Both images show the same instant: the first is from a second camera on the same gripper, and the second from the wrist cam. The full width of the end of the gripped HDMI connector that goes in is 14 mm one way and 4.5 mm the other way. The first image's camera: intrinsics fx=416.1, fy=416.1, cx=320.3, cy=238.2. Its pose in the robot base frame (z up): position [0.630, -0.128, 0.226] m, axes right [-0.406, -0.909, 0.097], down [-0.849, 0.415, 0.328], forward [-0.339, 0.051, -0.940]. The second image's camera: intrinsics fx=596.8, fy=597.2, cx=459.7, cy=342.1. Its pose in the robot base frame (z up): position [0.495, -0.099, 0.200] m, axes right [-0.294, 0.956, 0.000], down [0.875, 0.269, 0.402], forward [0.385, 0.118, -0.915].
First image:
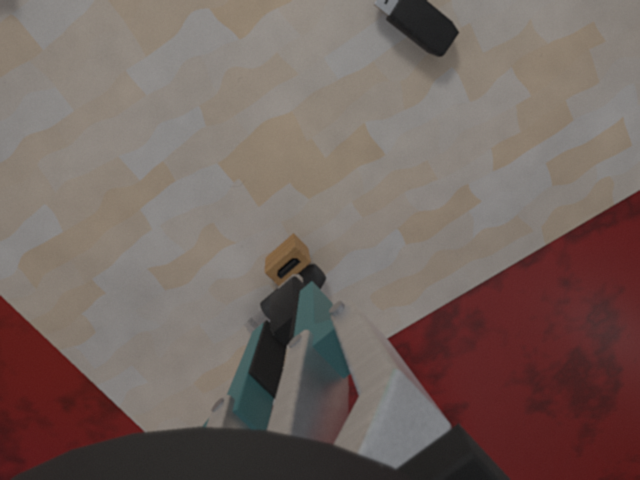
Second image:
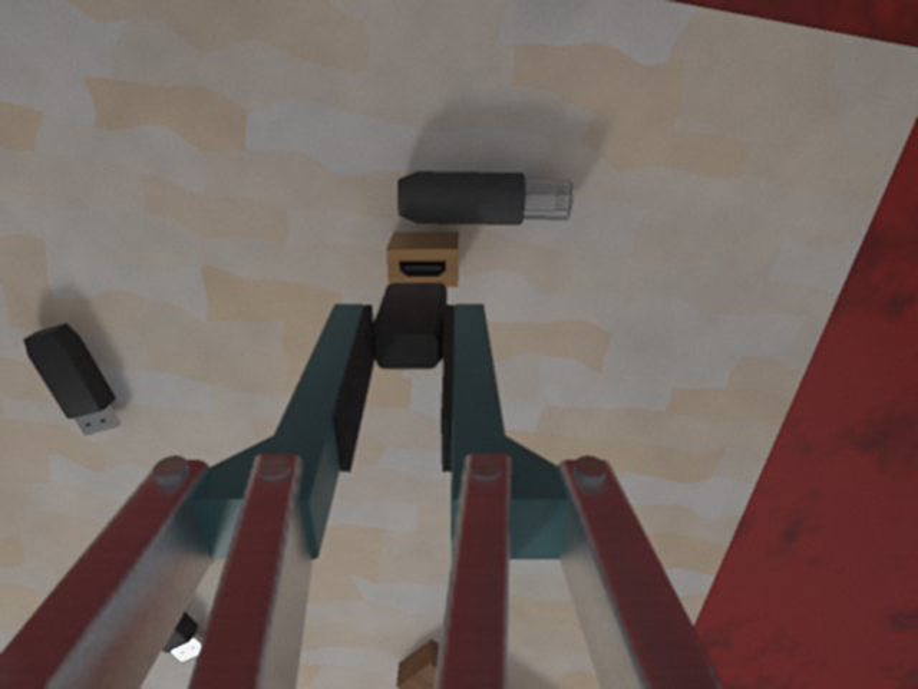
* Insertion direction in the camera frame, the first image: [-0.10, -0.33, 0.94]
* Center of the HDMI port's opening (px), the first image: [287, 267]
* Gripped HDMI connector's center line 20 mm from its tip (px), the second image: [413, 315]
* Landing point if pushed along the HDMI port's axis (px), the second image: [423, 268]
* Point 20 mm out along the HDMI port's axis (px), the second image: [418, 289]
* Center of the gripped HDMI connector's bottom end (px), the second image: [419, 289]
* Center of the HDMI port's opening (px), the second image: [422, 268]
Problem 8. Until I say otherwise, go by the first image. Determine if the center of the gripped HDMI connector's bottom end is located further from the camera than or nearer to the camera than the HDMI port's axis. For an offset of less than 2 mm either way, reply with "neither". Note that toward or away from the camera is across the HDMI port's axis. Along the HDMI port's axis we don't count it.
neither
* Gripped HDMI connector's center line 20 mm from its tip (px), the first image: [289, 303]
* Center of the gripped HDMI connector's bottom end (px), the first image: [288, 283]
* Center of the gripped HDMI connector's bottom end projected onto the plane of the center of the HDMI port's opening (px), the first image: [287, 267]
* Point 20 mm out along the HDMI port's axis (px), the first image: [288, 283]
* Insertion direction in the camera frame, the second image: [0.00, -0.40, 0.92]
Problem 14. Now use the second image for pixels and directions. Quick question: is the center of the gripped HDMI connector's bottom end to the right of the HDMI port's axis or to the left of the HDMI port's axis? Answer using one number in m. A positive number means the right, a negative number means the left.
0.0001
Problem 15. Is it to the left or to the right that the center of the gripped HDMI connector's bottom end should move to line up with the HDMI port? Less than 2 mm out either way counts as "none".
none
